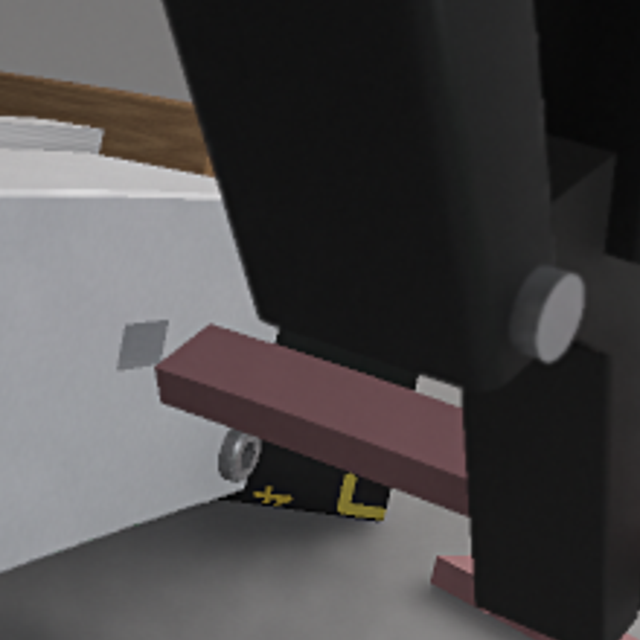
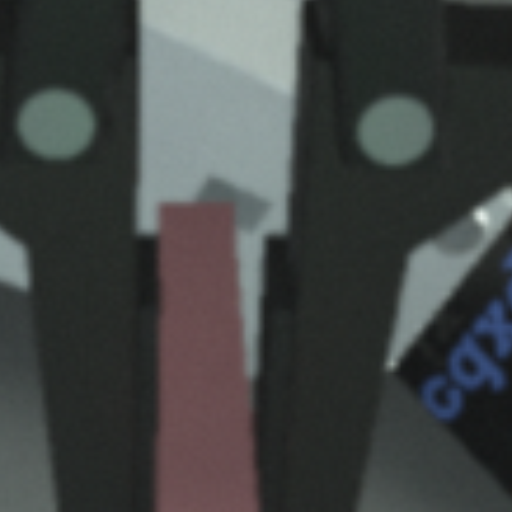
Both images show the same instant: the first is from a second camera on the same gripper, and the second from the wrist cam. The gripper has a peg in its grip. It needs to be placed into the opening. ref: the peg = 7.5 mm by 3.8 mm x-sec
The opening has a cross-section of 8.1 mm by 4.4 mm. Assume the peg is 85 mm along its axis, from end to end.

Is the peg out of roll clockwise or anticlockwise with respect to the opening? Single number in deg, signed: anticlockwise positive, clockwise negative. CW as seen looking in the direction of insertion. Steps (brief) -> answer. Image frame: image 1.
Across its tip, its midline runs from (178, 348) to (182, 374)
Matched to the opening, that would run from (184, 345) to (177, 376)
So it's rolled about 30° anticlockwise
Answer: 30
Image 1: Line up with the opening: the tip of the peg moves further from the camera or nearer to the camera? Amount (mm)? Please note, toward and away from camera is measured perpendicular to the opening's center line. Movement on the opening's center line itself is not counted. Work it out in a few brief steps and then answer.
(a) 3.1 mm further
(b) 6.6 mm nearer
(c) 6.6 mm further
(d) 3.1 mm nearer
Image 1: tip at (180, 361), opening at (143, 345)
Image 2: tip at (195, 216), opening at (231, 205)
Let g be the gap along the axis, d the offset away from image 1's camera, and s the offset downward in image 1
s ≈ 0.6 mm
In image 1 it looks 3.5 mm out along the axis: 0.88 g + 0.48 d = 3.5
In image 2 it looks -3.8 mm across the axis (right is positive): 0.5 d - 0.86 s = -3.8
Solving: g = 7.6 mm, d = -6.6 mm
Answer: c
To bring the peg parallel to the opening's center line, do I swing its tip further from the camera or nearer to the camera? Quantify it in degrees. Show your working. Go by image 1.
If it were straight, the peg would be seen about 63° from end-on
It's seen about 54° from end-on
Its rear end leans 63 - 54 = 9° nearer to the camera, so its tip points further from the camera
Answer: 9 degrees nearer
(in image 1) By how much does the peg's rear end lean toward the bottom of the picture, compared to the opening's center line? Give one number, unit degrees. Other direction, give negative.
3
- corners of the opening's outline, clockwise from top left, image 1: (125, 324), (169, 319), (160, 364), (116, 371)
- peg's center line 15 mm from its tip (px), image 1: (321, 409)
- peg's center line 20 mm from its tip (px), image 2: (199, 329)
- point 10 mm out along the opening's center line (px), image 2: (250, 259)
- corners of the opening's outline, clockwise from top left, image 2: (210, 174), (274, 203), (251, 234), (188, 206)
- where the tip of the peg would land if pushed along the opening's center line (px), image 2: (182, 176)
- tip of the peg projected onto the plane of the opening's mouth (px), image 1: (107, 342)
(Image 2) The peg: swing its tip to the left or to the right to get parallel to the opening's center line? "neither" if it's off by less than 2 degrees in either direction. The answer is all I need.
left
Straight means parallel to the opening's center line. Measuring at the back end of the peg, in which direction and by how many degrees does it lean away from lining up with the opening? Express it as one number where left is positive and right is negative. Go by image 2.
+7°
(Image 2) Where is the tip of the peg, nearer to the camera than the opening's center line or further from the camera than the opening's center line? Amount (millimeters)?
5.3 mm nearer
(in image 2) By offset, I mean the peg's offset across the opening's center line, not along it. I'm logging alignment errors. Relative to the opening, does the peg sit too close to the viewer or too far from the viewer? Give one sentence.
It sits too close to the viewer.
